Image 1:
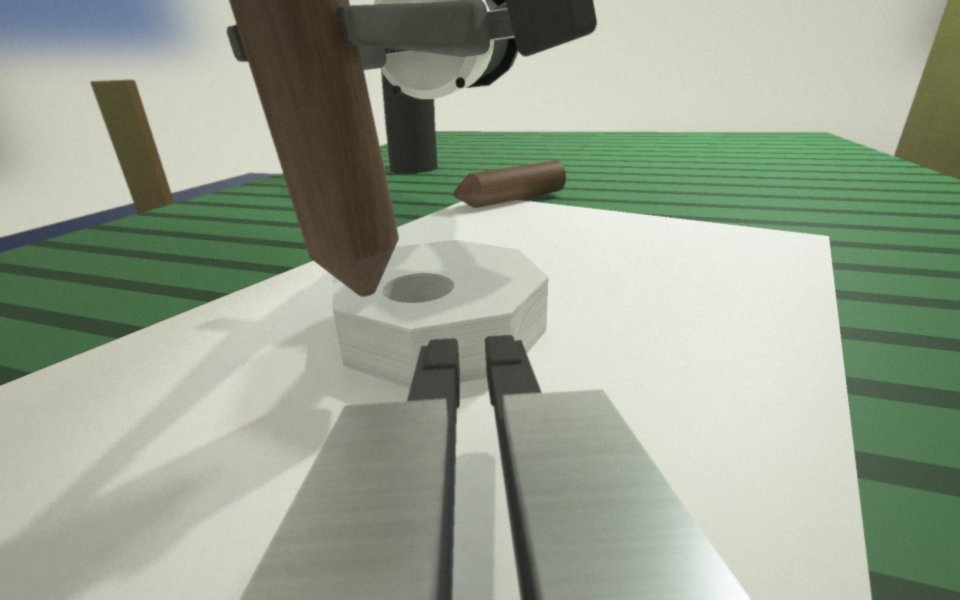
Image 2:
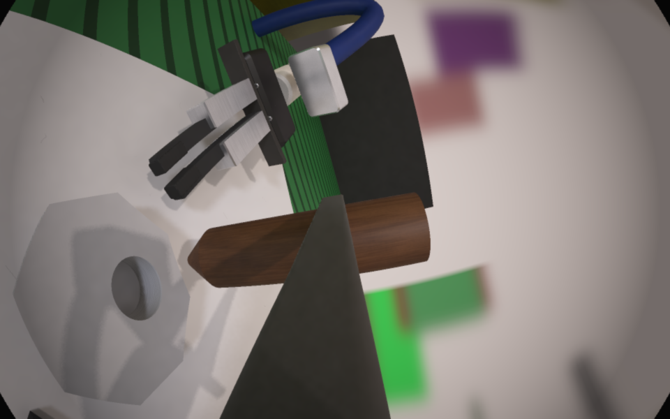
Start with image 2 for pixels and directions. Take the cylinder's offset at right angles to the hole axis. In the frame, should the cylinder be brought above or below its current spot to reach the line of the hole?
Below

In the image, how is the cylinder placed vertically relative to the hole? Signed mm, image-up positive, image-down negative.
+11 mm

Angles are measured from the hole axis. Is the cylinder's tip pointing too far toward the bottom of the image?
No

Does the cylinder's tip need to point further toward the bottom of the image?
Yes

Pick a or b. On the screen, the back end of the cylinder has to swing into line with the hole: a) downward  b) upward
b

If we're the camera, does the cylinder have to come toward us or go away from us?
toward us

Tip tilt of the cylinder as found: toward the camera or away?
As found, the tip is tilted 5° toward the camera.

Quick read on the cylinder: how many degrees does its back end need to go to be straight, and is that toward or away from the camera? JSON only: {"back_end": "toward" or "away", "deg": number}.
{"back_end": "toward", "deg": 5}
